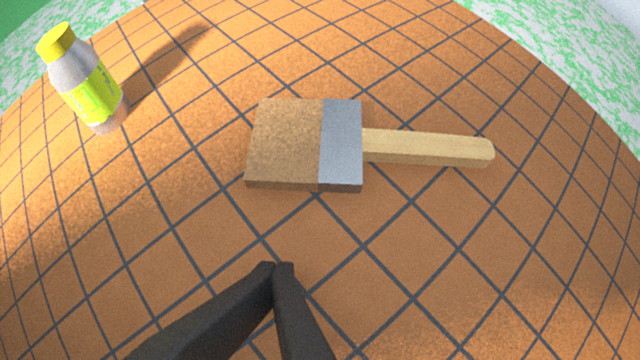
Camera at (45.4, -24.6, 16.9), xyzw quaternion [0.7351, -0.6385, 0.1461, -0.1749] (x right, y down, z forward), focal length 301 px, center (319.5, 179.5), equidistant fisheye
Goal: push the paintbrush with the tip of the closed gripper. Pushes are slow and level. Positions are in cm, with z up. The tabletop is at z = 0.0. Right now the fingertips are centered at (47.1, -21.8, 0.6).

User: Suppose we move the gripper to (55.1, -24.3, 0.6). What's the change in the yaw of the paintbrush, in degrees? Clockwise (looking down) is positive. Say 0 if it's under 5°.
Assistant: 0

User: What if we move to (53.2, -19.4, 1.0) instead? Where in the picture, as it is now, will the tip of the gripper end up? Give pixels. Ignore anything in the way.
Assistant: (256, 171)
